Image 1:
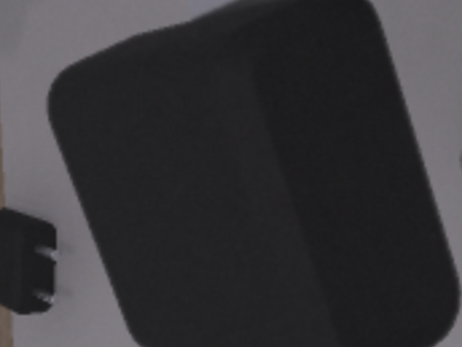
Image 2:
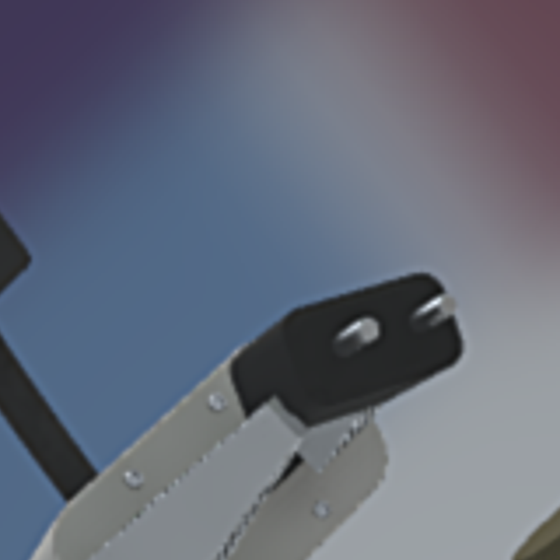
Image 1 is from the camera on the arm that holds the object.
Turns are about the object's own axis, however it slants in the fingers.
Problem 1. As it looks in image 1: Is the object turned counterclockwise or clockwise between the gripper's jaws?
Counterclockwise
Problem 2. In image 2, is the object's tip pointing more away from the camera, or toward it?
Toward
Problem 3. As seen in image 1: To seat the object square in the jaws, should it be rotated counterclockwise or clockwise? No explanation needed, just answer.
Clockwise
